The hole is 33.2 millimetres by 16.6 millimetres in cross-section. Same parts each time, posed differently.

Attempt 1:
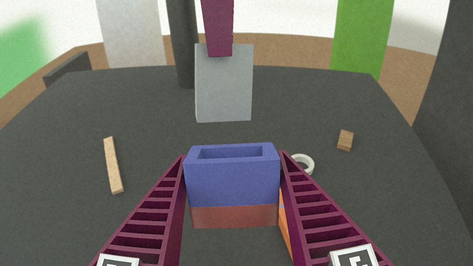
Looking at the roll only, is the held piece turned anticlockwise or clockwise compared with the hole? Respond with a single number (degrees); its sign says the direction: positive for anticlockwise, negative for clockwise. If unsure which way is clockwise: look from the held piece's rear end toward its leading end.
12.7
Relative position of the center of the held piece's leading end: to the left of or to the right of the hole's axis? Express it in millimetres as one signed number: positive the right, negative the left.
-4.0
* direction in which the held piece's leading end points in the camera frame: [-0.03, 0.94, 0.33]

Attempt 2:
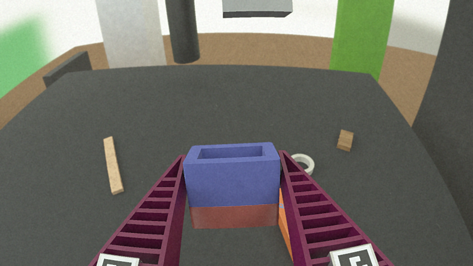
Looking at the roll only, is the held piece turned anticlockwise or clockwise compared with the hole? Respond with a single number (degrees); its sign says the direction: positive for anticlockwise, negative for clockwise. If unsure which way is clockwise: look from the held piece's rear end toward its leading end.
3.2
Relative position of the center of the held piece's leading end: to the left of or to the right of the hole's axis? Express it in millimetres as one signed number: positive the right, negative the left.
15.2
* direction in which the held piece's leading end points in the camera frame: [0.05, 0.96, 0.27]

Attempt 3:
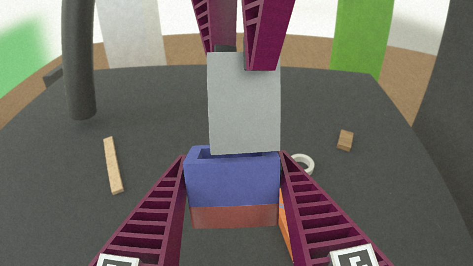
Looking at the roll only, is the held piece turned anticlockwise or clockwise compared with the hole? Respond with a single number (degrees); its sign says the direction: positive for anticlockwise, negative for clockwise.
7.5
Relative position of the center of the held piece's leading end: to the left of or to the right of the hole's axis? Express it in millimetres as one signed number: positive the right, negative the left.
6.0
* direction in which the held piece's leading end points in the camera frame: [0.02, 0.98, 0.20]

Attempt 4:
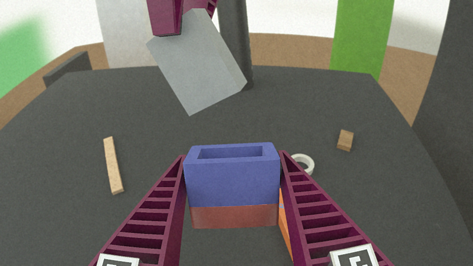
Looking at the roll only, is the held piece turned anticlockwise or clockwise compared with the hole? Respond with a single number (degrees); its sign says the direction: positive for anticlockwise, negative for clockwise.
-19.1
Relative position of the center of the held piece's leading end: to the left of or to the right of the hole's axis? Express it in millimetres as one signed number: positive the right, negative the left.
-5.3
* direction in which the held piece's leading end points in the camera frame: [0.49, 0.82, 0.30]

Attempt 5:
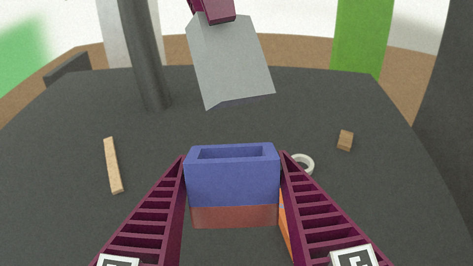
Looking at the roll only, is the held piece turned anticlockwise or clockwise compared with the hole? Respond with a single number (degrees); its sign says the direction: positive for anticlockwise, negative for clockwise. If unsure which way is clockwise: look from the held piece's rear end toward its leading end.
35.4
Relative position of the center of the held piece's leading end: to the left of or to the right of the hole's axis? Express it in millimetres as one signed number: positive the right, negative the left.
6.4
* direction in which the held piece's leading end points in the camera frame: [0.28, 0.96, -0.04]

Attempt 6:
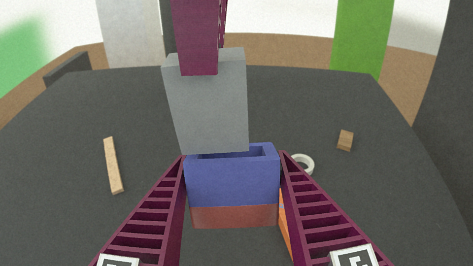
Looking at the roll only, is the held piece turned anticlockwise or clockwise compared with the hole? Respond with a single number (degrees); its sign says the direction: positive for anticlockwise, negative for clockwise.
0.0
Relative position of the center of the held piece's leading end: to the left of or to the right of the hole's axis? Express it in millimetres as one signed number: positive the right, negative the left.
-7.6
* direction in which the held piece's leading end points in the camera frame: [0.05, 0.79, 0.61]

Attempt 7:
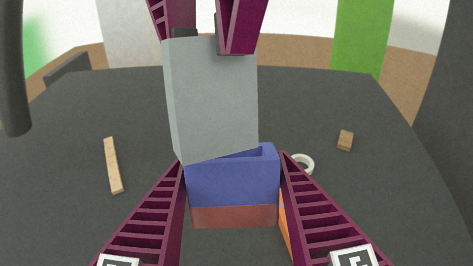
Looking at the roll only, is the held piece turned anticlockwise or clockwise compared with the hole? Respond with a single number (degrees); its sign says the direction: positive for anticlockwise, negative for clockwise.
25.9
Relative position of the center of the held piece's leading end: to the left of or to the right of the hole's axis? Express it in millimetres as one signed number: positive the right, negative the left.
-7.3
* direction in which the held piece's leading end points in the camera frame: [0.04, 0.94, 0.35]

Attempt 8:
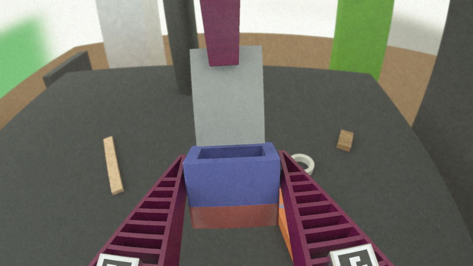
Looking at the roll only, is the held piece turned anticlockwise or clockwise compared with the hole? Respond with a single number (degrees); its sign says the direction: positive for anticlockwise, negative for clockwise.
0.0
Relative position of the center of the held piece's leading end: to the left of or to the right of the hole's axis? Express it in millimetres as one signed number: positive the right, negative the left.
0.0
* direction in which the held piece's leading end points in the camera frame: [0.05, 0.97, 0.24]
